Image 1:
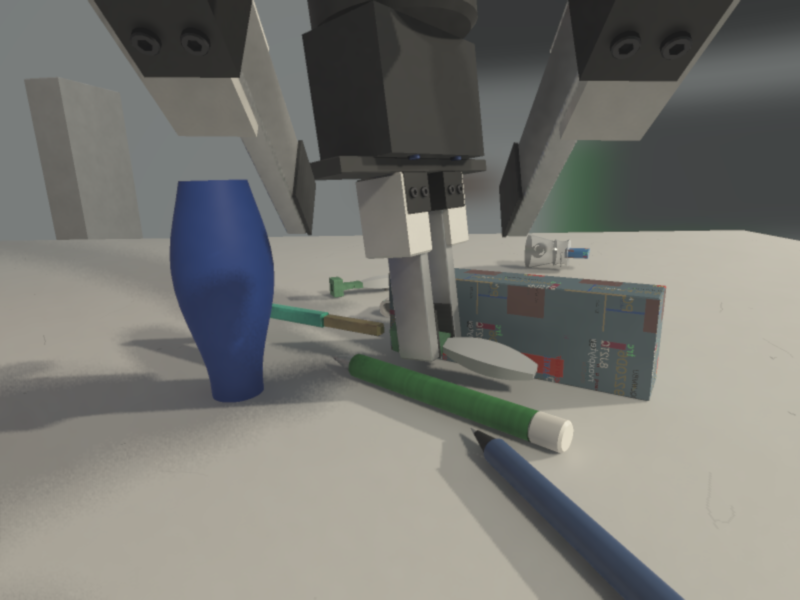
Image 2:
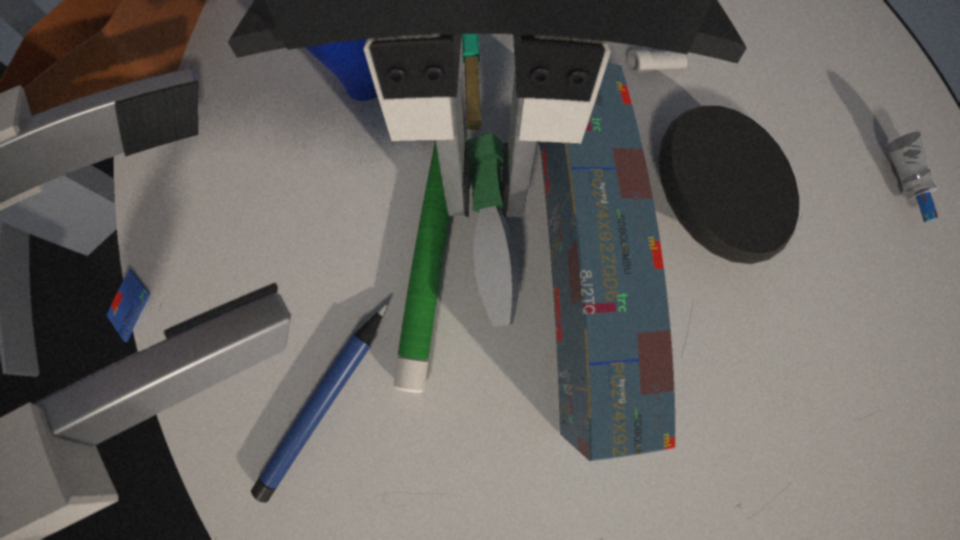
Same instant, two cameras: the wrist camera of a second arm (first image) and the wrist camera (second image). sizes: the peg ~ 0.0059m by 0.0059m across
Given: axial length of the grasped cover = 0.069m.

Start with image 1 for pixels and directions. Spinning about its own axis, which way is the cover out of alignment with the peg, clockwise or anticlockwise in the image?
It's out anticlockwise.
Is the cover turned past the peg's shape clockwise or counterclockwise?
counterclockwise
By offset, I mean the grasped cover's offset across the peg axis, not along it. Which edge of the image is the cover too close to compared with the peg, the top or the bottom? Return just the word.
top
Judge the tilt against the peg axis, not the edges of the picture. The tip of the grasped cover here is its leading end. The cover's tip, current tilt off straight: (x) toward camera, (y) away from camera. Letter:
x
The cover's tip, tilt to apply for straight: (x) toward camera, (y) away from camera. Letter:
y
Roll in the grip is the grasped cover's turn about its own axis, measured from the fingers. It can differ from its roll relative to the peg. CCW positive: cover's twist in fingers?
+24°
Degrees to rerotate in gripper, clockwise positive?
+24°
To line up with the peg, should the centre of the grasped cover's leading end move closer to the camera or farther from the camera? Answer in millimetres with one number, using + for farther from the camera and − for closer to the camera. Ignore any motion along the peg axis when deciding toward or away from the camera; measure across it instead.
-2.6
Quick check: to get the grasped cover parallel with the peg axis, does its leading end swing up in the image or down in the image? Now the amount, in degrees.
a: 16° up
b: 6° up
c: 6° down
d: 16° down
c
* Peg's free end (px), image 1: (382, 330)
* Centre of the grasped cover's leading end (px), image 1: (397, 330)
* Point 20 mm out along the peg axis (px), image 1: (416, 335)
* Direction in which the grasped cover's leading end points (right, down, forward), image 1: [-0.87, -0.24, 0.43]
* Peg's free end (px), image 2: (474, 127)
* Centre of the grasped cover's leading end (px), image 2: (481, 143)
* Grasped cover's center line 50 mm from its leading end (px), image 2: (497, 273)
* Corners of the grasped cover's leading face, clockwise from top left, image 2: (455, 142), (492, 132), (506, 144), (472, 153)
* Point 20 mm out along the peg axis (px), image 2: (475, 172)
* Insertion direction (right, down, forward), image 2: [-0.04, -0.97, 0.22]
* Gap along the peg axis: 7.5 mm
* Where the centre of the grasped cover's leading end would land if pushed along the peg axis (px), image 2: (481, 127)
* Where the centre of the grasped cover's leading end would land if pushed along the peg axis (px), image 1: (385, 328)
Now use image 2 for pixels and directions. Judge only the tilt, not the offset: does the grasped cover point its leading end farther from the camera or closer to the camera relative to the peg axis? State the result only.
Closer
